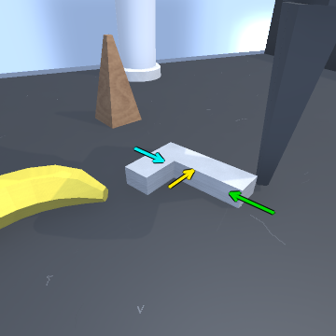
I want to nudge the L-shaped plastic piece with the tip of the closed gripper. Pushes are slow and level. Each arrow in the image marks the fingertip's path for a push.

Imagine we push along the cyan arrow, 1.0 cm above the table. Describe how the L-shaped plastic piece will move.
It slides along with almost no turn.

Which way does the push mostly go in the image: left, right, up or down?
right
